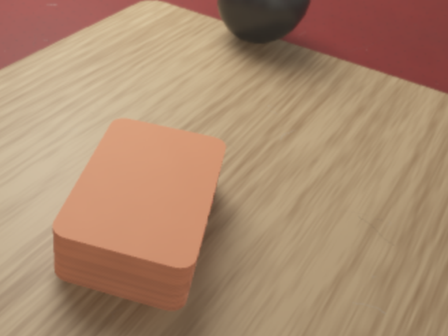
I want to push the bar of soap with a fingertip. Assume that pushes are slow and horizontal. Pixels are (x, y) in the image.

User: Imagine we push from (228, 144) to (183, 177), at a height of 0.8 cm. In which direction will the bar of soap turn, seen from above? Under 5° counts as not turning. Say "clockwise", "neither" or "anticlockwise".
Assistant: neither
